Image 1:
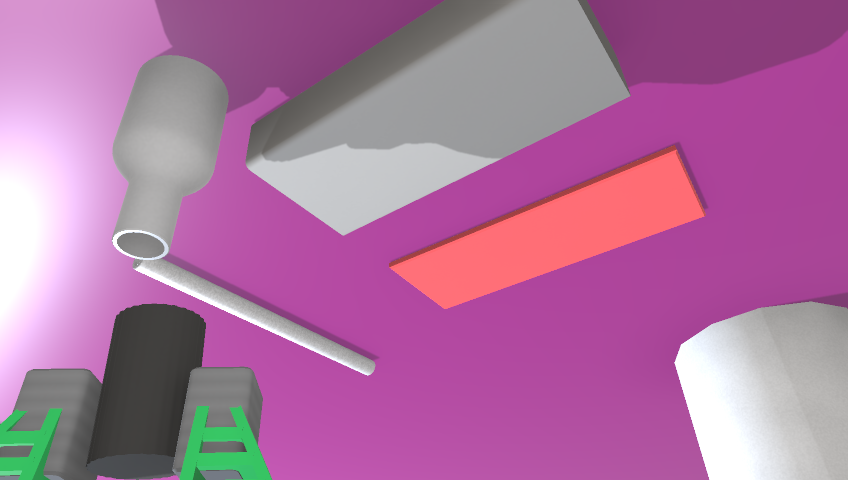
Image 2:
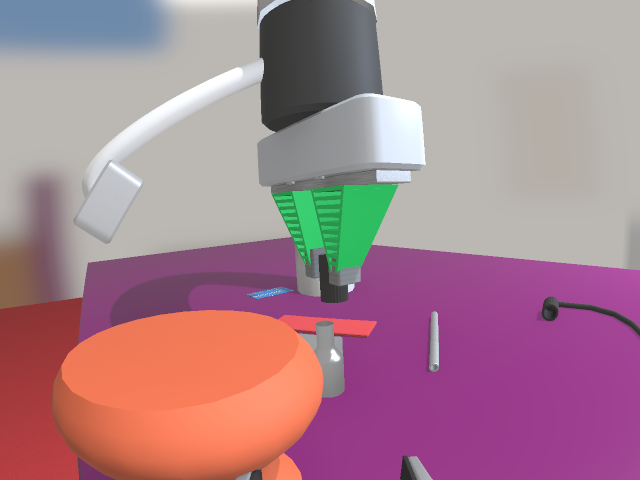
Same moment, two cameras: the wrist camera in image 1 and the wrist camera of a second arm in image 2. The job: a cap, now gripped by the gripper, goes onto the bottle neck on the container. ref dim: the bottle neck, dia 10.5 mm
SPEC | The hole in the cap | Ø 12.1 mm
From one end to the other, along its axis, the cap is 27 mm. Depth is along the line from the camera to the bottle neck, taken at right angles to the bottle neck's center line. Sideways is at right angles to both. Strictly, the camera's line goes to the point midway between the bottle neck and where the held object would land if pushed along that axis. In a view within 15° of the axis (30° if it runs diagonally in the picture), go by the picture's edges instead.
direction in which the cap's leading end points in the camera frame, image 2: [0.06, 1.00, 0.04]
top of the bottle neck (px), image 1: (140, 245)
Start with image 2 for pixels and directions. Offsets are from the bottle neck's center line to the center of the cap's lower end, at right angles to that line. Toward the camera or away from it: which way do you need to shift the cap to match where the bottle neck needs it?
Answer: Toward
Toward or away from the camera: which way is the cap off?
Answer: Away from the camera
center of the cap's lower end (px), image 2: (334, 300)
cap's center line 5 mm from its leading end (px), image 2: (334, 291)
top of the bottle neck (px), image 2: (324, 323)
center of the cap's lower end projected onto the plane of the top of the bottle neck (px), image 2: (335, 318)
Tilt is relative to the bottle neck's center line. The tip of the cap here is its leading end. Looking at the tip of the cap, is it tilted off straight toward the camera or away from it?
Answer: Toward
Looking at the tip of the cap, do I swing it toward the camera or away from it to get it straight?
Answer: Away
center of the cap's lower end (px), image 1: (161, 323)
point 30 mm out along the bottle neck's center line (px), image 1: (100, 393)
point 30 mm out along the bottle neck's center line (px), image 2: (321, 273)
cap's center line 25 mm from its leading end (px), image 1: (141, 453)
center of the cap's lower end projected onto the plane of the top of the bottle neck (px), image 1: (173, 273)
